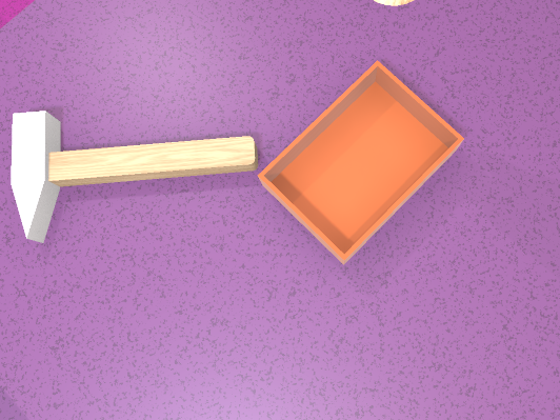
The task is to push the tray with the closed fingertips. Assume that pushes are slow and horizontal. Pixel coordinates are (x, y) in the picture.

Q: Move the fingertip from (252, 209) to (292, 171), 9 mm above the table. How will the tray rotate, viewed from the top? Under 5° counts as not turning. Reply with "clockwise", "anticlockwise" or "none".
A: clockwise
